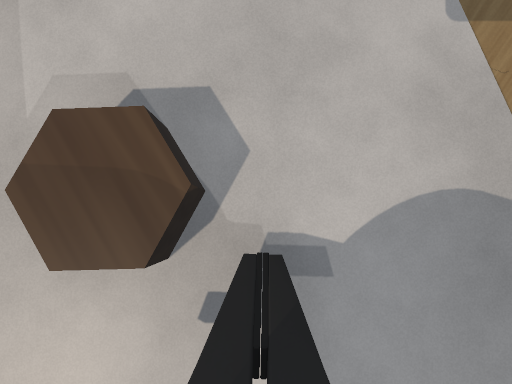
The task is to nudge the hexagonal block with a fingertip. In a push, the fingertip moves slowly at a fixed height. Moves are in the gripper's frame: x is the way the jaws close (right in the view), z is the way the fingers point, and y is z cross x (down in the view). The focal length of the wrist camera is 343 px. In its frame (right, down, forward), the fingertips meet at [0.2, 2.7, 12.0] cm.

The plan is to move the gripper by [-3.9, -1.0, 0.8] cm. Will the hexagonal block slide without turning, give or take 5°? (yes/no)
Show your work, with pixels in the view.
The push goes from [262, 268] to [153, 228].
In the view, it goes mostly left.
The center of mass is at [115, 190]. Projected to the push's height, it's at [123, 192].
The push's line passes below the center of mass.
Pushing left, below the center of mass, turns it clockwise.
Answer: no
